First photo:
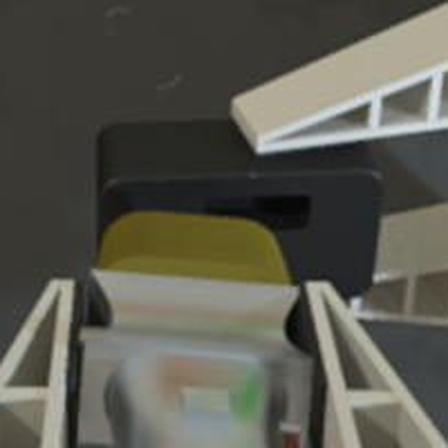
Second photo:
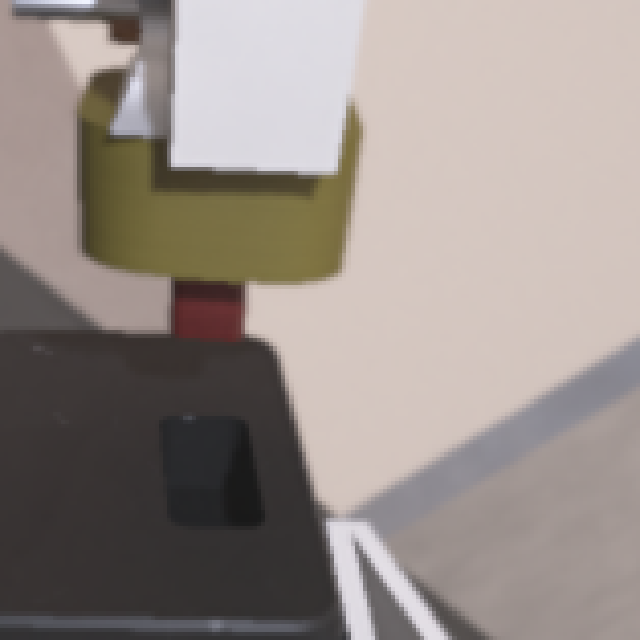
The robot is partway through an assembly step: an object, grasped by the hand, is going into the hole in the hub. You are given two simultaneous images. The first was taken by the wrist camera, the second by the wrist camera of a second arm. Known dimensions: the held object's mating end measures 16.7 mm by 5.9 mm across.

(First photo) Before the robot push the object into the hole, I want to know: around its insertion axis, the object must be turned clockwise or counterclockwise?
Counterclockwise
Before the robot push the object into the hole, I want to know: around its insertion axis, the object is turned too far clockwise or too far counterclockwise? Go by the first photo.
Too far clockwise
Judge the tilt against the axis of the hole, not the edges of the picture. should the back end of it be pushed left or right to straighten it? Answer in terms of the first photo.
right
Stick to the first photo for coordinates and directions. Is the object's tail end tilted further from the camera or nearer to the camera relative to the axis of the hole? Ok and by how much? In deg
Nearer, 3.0 degrees
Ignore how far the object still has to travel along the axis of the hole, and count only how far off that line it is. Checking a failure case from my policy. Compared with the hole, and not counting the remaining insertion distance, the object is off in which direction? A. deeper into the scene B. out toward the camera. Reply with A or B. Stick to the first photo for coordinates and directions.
B
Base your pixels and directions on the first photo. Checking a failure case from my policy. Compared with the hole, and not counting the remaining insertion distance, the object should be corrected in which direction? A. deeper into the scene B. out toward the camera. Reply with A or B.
A
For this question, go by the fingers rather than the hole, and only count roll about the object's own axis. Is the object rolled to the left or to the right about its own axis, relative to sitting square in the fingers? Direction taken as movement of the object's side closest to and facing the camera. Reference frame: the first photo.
Right
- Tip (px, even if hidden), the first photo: [186, 245]
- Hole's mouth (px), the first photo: [257, 213]
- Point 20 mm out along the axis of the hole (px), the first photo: [283, 302]
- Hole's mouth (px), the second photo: [209, 468]
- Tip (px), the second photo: [206, 308]
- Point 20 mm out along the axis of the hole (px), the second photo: [217, 217]
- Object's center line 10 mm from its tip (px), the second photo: [213, 189]
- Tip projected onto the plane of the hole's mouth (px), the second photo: [204, 395]
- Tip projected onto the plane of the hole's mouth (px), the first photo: [180, 214]
